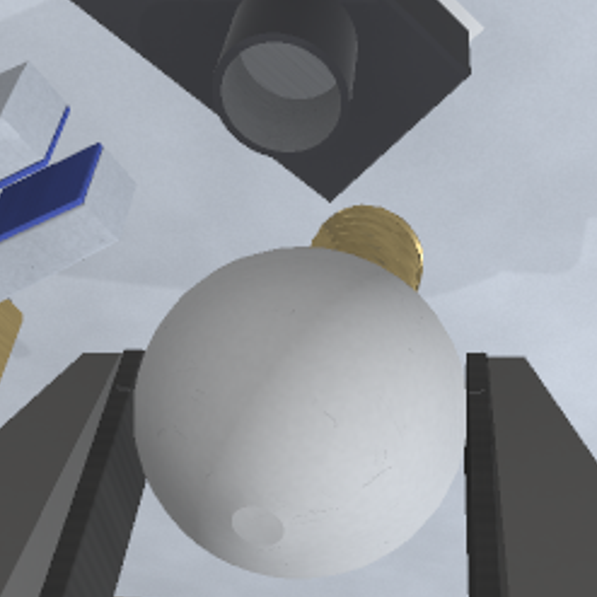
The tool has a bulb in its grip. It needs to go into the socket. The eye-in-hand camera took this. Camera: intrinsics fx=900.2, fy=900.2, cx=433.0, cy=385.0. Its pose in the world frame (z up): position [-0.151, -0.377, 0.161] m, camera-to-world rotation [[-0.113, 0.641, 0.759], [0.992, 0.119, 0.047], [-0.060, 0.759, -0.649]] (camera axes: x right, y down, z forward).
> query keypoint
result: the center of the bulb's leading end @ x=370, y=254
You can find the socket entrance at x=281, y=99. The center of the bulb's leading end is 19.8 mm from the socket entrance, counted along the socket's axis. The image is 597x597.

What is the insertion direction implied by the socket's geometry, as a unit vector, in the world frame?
[0.07, -0.05, -1.00]
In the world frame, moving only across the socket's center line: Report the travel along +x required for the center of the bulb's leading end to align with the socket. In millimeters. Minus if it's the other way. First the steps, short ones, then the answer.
Move right ≈ -16.5 mm, along [0.10, 0.99, -0.05]
Move farther from the camera ≈ -11.1 mm, along [0.99, -0.10, 0.07]
x: -16.5 × 0.1 + -11.1 × 0.99 = -12.6 mm
Final answer: -12.6
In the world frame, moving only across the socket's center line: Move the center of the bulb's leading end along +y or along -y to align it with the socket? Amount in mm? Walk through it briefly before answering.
Move right ≈ -16.5 mm, along [0.10, 0.99, -0.05]
Move farther from the camera ≈ -11.1 mm, along [0.99, -0.10, 0.07]
y: -16.5 × 0.99 + -11.1 × -0.1 = -15.2 mm
Final answer: 15.2 mm -y
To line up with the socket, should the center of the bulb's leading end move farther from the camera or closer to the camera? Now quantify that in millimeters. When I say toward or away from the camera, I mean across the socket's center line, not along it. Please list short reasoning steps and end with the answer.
Leading end at x=370, y=254, socket at x=281, y=99
Gap along the axis ≈ 19.8 mm
Pushed straight in, it lands at x=376, y=180
Its miss has a component of 61.4 px farther from the camera
Scale that way ≈ 5.53 px/mm
Offset = 61.4 / 5.53 = 11.1 mm
Final answer: 11.1 mm closer
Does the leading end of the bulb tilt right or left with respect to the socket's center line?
right
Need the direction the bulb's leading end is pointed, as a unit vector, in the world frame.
[0.22, 0.10, -0.97]
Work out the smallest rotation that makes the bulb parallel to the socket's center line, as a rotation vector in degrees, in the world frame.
[-9, 9, -1]
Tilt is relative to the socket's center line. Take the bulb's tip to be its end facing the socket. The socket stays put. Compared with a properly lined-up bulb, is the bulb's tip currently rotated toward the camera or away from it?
The tip is rotated 8° away from the camera.
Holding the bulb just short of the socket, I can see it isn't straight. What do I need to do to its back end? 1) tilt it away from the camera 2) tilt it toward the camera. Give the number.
1
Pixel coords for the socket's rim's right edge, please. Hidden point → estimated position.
x=340, y=111
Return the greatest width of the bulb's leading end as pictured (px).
104
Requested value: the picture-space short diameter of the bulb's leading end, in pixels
89
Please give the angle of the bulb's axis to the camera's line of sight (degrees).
30
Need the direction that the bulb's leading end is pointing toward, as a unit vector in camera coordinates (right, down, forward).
[0.14, -0.58, 0.80]
